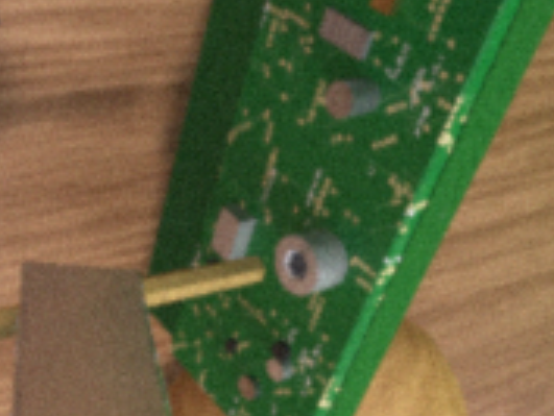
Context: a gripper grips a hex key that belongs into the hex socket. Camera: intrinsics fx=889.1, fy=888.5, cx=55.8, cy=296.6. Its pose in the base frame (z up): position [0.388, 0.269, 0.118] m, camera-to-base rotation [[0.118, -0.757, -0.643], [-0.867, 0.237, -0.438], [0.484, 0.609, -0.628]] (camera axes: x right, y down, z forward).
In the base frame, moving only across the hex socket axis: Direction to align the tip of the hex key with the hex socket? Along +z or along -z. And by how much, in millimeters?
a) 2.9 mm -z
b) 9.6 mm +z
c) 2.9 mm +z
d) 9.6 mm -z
c

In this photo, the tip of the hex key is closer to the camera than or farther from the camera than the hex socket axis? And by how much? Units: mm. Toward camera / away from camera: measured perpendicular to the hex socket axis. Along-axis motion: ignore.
Farther, 2.4 mm

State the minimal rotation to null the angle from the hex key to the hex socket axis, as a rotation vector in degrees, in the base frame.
[0, 0, 5]

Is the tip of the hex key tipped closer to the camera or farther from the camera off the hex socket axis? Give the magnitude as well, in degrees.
Farther, 3 degrees

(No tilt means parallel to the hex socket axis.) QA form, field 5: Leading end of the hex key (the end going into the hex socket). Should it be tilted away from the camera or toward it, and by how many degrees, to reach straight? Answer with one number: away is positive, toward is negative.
-3°

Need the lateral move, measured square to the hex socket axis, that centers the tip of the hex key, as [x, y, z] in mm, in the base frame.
[0.6, 0.0, 2.9]

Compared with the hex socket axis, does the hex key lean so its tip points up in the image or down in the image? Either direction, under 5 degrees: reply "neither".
neither

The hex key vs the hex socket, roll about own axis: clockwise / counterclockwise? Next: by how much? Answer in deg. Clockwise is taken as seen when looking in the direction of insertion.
Hard to tell from this view: somewhere between 12 degrees clockwise and 27 degrees counterclockwise. I'd look again from closer, or from another side.

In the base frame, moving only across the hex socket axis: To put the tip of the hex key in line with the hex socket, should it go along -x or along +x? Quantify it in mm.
+x, 0.6 mm

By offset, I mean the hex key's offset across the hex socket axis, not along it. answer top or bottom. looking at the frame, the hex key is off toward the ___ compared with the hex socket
top

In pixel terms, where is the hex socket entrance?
(295, 265)

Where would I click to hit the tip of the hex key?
(256, 267)

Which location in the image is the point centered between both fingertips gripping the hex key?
(77, 299)

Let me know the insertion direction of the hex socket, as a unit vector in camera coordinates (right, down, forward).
[0.87, -0.24, 0.44]

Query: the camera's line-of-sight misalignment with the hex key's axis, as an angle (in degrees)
48 degrees

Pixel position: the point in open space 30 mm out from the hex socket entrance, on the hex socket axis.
(170, 302)

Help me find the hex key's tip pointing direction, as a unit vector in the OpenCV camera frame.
[0.86, -0.18, 0.49]

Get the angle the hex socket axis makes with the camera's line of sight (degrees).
49 degrees

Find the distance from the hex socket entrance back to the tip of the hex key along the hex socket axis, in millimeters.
7.3 mm

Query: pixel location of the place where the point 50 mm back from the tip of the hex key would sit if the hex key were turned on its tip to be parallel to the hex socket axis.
(28, 334)

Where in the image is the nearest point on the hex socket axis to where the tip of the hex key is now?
(266, 274)

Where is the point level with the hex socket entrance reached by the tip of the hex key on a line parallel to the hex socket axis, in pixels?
(285, 259)
